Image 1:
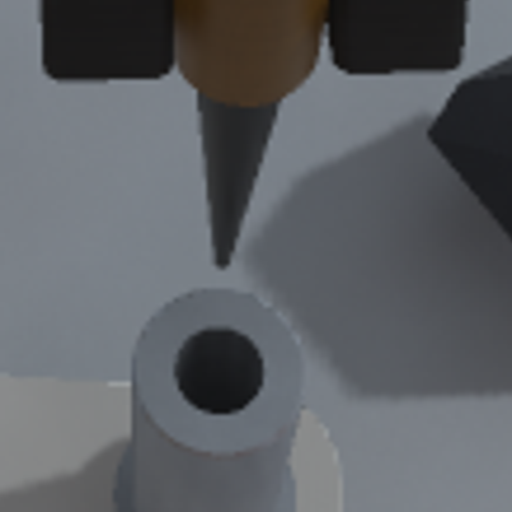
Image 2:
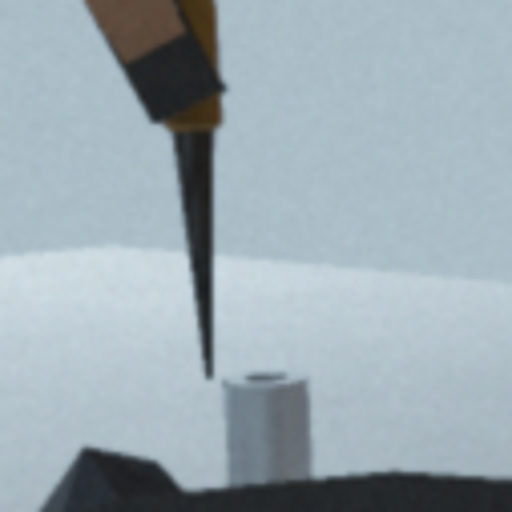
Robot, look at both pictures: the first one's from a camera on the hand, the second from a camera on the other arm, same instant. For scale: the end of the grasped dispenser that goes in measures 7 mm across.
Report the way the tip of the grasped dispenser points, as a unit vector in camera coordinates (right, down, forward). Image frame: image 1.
[0.02, 0.51, 0.86]

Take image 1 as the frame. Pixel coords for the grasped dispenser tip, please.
(222, 261)

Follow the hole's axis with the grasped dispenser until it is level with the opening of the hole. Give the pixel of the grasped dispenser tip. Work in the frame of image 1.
(222, 261)

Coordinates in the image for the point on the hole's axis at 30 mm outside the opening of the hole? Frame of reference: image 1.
(234, 239)

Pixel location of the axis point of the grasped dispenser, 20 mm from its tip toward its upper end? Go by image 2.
(201, 260)

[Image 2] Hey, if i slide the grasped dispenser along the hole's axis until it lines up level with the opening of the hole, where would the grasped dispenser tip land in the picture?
(209, 379)

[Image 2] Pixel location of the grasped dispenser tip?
(209, 378)

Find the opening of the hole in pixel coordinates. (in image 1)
(219, 370)

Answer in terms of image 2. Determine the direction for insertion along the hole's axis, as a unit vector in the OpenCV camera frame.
[0.02, 0.97, 0.26]

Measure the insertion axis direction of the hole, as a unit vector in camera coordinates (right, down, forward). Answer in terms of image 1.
[0.02, 0.51, 0.86]

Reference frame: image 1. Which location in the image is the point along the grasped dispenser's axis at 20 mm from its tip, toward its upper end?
(231, 169)

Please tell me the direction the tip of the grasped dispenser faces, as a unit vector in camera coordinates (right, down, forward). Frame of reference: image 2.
[0.02, 0.97, 0.26]

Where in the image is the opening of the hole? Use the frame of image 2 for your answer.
(265, 377)

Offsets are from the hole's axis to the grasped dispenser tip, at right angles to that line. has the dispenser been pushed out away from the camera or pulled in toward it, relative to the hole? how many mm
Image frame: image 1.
pushed out away from the camera, 9 mm

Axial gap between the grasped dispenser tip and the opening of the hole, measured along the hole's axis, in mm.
0 mm
